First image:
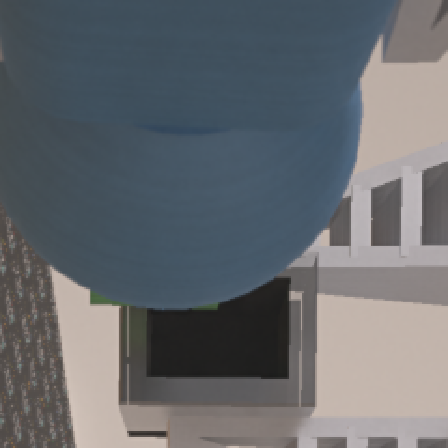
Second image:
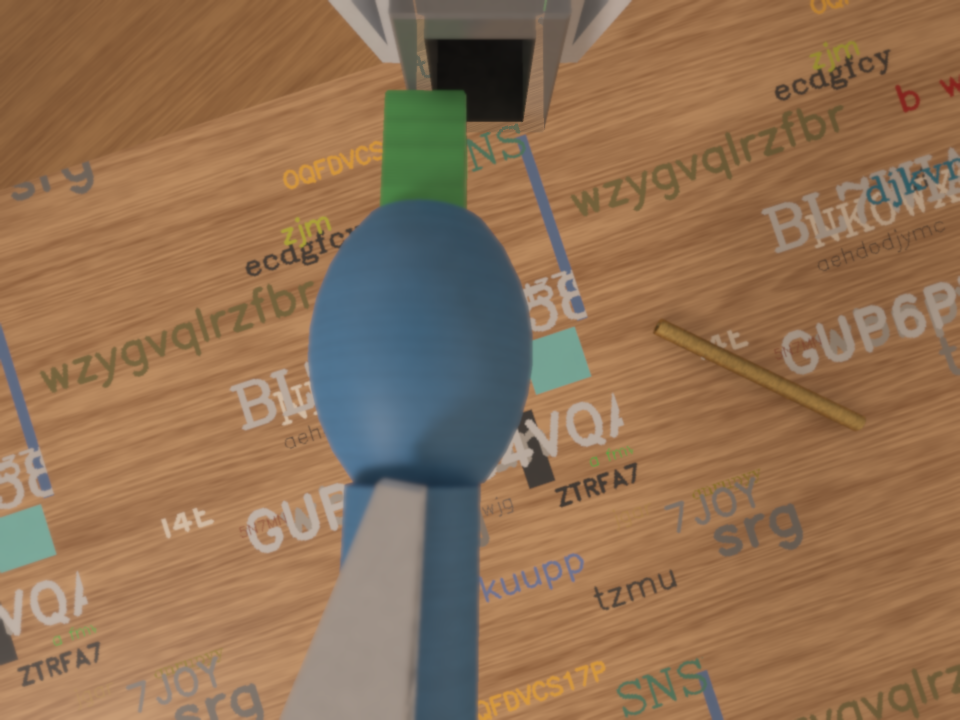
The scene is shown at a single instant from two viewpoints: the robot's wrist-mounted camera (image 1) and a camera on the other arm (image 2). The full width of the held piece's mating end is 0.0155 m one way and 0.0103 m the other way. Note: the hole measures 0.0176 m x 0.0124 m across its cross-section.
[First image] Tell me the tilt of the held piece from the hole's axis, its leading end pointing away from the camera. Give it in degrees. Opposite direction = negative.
-1
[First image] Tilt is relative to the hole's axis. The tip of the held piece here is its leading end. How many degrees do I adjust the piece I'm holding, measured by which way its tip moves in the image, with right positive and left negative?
4°
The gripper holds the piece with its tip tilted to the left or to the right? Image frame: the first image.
The tip is tilted to the left.
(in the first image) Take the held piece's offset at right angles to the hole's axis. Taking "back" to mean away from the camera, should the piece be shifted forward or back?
forward
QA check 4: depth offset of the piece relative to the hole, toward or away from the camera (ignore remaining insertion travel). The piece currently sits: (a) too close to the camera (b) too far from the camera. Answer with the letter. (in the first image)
b
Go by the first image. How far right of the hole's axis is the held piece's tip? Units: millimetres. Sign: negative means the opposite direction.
-7.9
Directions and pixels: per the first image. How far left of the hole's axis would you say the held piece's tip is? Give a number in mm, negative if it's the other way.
+7.9
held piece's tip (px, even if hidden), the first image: (154, 267)
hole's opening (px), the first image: (218, 327)
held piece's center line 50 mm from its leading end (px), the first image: (184, 19)
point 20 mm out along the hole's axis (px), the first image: (224, 271)
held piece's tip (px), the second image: (430, 124)
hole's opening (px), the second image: (480, 85)
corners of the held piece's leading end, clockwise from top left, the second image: (387, 89), (463, 90), (465, 152), (403, 151)
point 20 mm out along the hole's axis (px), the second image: (480, 238)
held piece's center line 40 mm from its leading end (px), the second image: (422, 404)
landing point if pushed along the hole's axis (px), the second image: (430, 119)
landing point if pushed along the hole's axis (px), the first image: (154, 269)
